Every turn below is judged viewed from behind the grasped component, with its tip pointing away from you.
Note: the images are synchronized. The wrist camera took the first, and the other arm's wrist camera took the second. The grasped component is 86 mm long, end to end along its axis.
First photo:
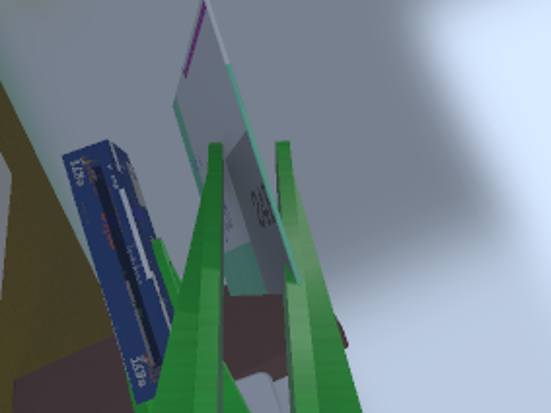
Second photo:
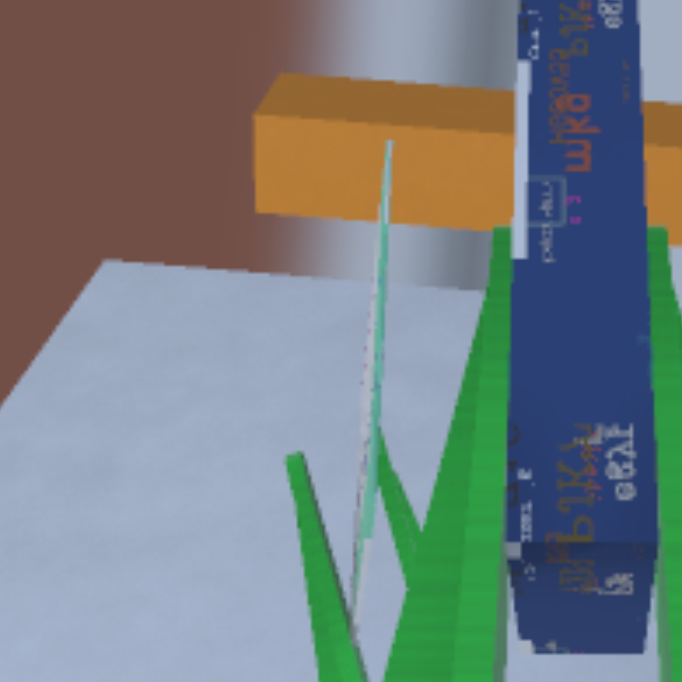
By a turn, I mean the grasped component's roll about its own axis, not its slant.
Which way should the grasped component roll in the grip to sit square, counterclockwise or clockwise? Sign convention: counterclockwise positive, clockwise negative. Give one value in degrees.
-17
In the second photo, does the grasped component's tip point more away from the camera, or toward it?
Toward
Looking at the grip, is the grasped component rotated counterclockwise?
Yes
